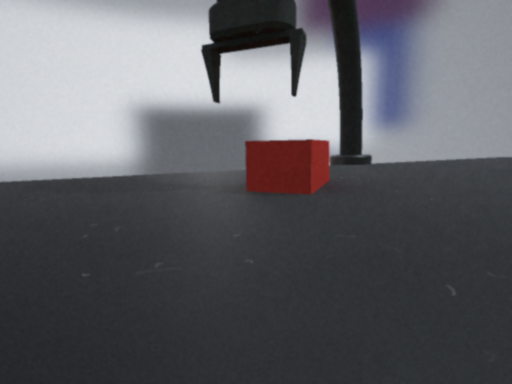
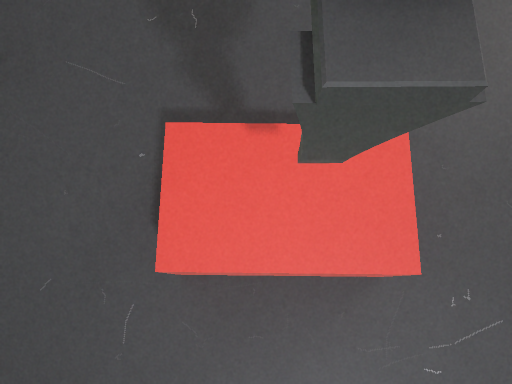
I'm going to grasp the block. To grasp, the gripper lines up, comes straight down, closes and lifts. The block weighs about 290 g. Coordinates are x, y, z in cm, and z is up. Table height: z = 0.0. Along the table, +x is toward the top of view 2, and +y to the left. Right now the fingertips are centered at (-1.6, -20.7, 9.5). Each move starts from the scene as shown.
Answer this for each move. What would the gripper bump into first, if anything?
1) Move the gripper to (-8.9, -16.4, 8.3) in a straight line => Nothing
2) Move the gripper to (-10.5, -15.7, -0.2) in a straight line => The block
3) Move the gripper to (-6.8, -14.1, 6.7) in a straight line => Nothing
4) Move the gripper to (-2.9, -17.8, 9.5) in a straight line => Nothing
